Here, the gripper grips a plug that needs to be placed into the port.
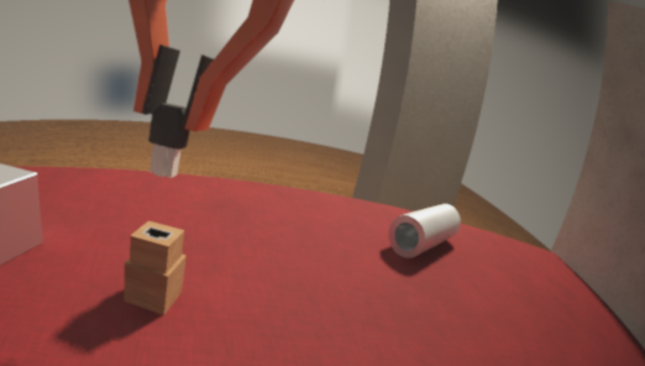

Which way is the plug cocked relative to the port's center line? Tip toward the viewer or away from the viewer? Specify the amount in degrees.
0°
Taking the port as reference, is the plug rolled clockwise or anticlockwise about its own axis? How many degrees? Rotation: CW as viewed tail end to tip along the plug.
2° clockwise
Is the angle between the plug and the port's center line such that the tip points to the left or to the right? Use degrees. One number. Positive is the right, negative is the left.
-4
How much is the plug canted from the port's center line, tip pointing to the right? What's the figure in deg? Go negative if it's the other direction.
-4
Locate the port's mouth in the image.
[158, 232]
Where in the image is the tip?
[163, 173]
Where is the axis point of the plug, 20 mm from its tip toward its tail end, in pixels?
[169, 134]
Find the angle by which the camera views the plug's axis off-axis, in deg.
72
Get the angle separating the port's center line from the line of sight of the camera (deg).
63
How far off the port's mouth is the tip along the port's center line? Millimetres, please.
33.0 mm
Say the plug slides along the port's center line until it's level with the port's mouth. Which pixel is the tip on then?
[158, 233]
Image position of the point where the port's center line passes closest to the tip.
[162, 173]
